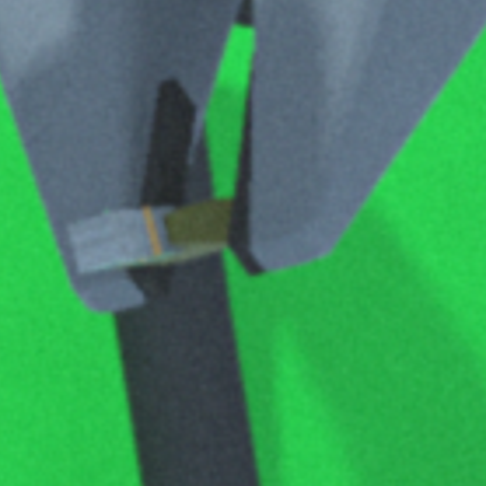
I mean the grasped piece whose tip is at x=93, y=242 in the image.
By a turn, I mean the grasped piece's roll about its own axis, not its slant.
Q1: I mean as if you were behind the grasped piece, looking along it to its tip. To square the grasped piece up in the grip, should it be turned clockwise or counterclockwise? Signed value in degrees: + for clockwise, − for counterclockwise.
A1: -1
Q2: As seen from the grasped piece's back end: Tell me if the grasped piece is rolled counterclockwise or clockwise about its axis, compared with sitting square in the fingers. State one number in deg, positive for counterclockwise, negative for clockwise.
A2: -1
